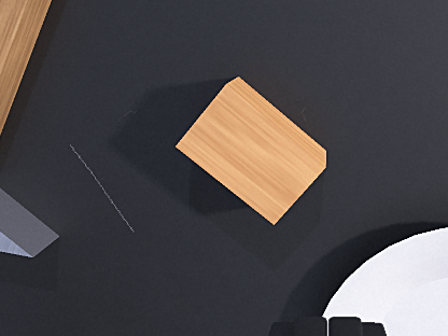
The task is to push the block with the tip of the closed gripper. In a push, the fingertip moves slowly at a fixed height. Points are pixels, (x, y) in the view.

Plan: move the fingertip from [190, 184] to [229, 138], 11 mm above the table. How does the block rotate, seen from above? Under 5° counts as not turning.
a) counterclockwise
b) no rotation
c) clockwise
c
